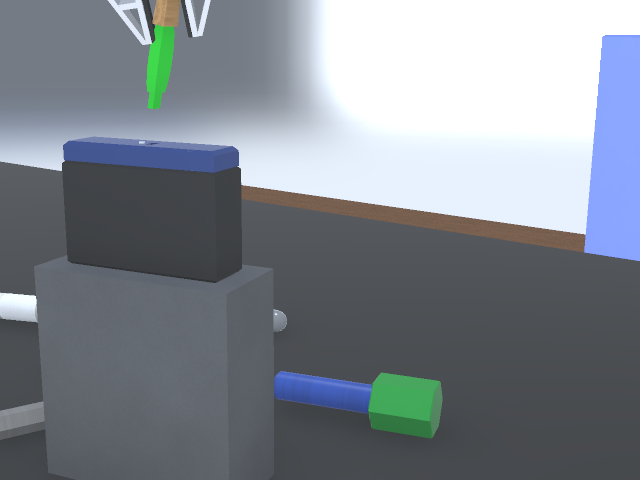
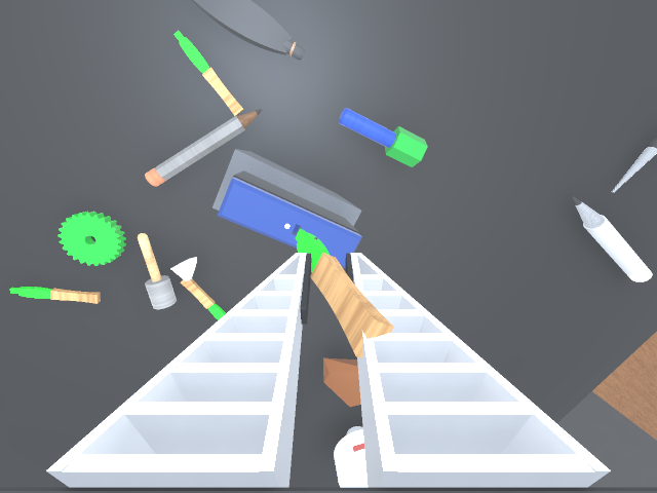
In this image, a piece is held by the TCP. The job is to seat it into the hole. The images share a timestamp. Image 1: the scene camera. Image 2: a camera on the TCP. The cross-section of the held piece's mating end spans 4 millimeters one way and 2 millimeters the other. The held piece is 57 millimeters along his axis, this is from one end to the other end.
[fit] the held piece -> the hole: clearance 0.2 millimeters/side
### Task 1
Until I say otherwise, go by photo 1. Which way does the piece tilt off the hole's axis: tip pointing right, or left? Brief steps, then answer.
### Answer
Tip at (153, 107)
30 mm back along its center line: (166, 12)
If it were straight, that would be at (150, 9)
The difference has a component of 16.3 px right
At about 3.31 px/mm, that's 16.3 / 3.31 = 4.9 mm
Its back end leans asin(4.9 / 30) = 9° that way, so its tip points left
Answer: left

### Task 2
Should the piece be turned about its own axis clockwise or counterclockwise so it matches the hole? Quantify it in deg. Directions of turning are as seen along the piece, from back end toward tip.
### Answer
1° counterclockwise

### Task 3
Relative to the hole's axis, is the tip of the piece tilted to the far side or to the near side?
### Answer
far side

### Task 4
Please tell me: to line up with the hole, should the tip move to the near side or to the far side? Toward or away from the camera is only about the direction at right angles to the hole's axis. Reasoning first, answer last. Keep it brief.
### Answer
Photo 1: tip at (153, 107), hole at (152, 143)
Photo 2: tip at (299, 234), hole at (296, 230)
Let g be the gap along the axis, d the offset away from photo 1's camera, and s the offset to the right in photo 1
s ≈ 0.8 mm
In photo 1 it looks 11.3 mm out along the axis: 0.99 g + 0.13 d = 11.3
In photo 2 it looks 1.7 mm out along the axis: 0.25 g - 0.97 d + 0.03 s = 1.7
Solving: g = 11.3 mm, d = 1.2 mm
Answer: near side

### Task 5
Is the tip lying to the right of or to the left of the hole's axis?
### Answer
right

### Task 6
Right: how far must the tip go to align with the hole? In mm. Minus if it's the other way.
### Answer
-0.8

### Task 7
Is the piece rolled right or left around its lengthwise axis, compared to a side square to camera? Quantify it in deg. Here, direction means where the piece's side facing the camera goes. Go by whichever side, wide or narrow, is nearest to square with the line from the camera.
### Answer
Unclear from this view: somewhere between 40° left and 3° left. A closer look or another angle would help.

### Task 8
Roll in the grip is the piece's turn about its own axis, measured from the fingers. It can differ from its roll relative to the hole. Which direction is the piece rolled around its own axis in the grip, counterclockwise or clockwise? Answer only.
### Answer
clockwise

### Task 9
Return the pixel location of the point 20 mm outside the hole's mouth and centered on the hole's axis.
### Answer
(150, 79)

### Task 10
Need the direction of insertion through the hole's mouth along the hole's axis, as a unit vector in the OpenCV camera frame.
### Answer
[-0.01, 0.97, 0.23]

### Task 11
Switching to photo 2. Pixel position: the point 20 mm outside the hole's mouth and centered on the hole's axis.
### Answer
(299, 245)

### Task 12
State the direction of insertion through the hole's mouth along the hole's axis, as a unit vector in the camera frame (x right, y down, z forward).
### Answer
[-0.16, -0.30, 0.94]

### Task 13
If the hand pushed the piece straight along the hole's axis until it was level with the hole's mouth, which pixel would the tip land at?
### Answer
(297, 226)

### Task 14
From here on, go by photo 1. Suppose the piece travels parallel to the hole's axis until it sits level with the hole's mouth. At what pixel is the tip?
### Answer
(155, 143)
